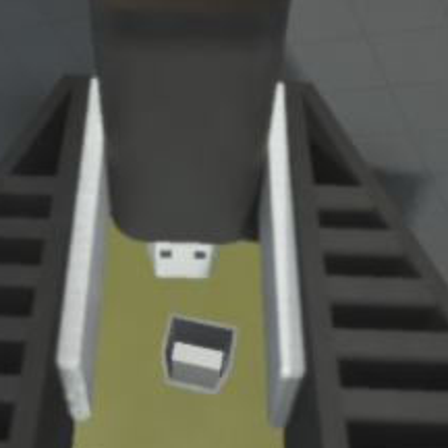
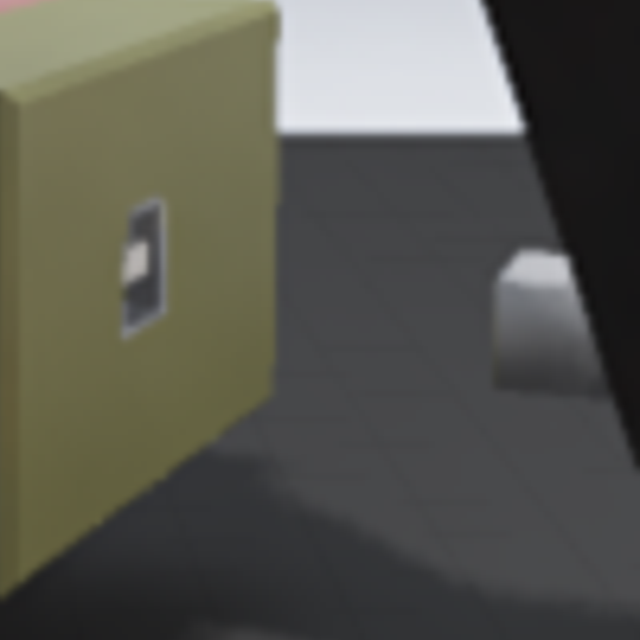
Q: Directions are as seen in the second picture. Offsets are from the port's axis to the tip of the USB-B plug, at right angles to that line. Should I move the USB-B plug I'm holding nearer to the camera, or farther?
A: I should move it nearer.

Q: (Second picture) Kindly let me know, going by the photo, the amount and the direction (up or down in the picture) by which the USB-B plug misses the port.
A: Down, 1.8 mm

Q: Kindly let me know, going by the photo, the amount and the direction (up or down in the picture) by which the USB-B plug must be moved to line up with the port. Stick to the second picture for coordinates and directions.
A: Up, 1.8 mm
